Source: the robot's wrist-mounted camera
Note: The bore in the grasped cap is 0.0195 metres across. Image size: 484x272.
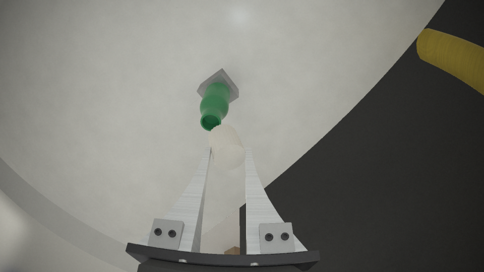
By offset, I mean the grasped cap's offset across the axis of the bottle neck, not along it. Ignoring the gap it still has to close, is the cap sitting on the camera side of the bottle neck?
No

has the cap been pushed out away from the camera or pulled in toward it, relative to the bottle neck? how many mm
pushed out away from the camera, 10.0 mm

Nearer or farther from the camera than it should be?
farther

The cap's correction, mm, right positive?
-12.3 mm

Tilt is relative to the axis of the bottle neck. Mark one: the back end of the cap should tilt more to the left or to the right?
left

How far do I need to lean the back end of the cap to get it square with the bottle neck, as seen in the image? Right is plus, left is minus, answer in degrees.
-14°

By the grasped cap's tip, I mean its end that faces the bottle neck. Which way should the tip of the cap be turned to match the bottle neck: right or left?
Right
